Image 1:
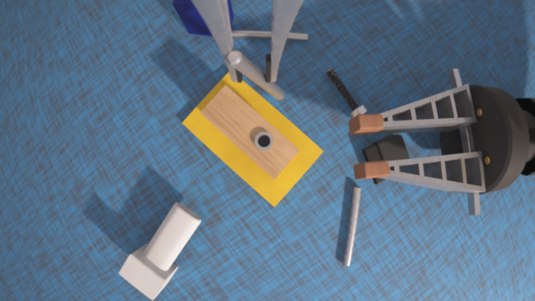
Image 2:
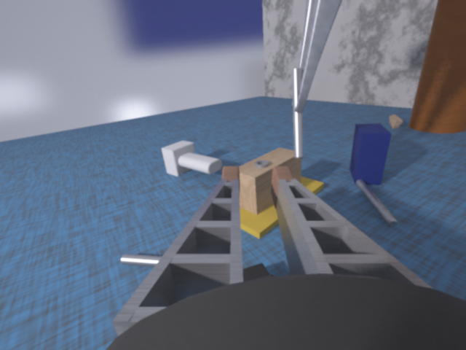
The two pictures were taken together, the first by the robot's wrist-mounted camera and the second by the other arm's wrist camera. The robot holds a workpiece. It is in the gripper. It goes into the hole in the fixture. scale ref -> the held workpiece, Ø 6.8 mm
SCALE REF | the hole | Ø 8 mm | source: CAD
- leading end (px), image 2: [298, 158]
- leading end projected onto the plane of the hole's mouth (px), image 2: [298, 165]

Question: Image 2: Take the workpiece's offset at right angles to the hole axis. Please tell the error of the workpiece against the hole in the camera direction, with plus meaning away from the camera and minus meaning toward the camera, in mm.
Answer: -7.1 mm

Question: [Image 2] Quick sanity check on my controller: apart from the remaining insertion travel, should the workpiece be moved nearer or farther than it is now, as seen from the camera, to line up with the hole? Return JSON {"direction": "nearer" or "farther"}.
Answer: {"direction": "farther"}
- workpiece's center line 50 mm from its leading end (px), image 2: [297, 90]
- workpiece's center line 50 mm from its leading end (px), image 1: [248, 68]
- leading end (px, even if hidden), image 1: [280, 95]
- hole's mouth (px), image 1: [264, 140]
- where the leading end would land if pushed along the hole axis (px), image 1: [279, 97]

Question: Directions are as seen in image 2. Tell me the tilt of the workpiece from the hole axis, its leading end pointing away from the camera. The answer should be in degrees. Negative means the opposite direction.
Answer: -19.9

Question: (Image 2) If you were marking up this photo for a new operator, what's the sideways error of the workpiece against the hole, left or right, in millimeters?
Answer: Right, 29.1 mm

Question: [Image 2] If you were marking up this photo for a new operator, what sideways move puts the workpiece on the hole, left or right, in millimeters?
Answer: Left, 29.1 mm
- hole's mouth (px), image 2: [261, 162]
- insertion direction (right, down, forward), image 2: [0.09, 0.90, 0.43]
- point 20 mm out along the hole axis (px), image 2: [260, 139]
